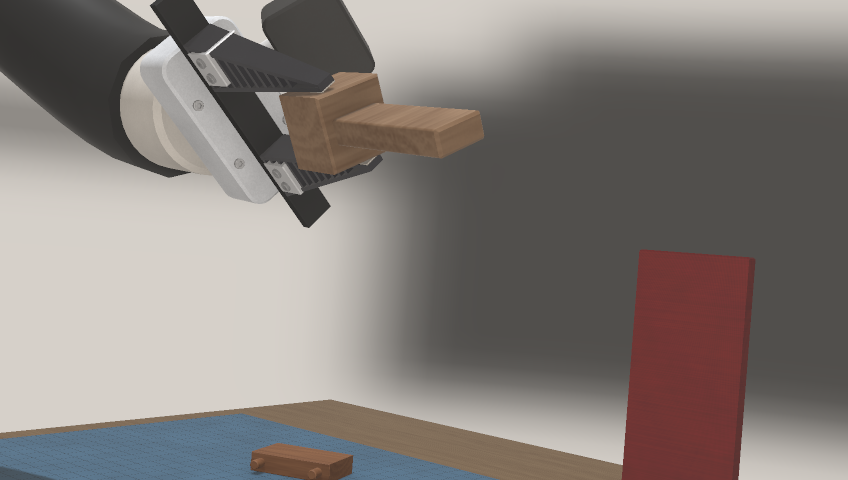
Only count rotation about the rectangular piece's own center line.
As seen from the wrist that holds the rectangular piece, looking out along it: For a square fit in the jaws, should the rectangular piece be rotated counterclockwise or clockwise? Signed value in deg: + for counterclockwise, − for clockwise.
-20
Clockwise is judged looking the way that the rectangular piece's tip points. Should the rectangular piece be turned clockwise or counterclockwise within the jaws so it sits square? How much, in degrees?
20° clockwise
